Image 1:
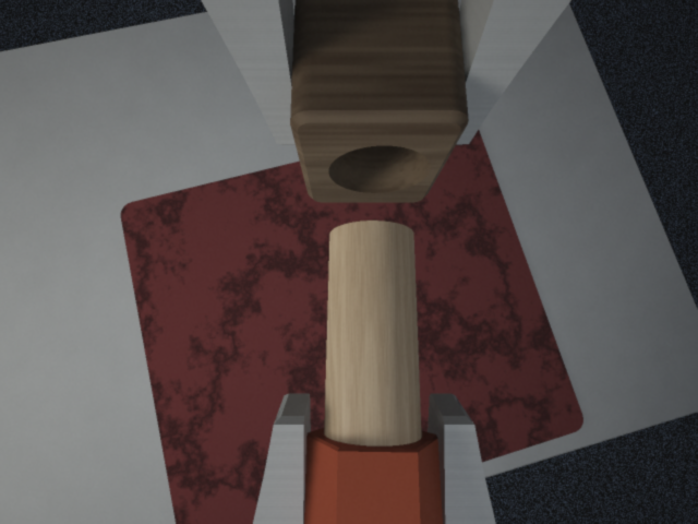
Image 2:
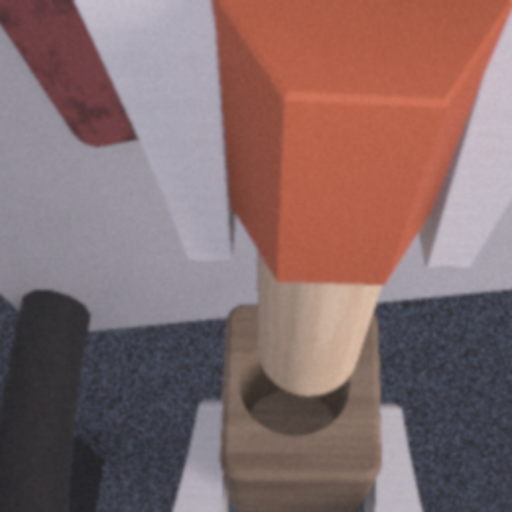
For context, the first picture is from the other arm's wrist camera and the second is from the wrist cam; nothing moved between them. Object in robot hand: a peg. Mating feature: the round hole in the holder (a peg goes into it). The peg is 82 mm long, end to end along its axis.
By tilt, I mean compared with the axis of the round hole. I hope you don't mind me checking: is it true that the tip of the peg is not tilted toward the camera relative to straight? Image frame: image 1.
Yes

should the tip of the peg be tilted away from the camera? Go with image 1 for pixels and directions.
no

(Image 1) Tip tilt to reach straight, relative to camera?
2° toward the camera.

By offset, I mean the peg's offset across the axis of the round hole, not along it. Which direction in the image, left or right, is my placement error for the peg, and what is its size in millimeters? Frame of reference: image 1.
Left, 2 mm

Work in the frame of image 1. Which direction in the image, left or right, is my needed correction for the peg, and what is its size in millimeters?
Right, 2 mm

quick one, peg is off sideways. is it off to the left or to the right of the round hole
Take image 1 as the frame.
to the left
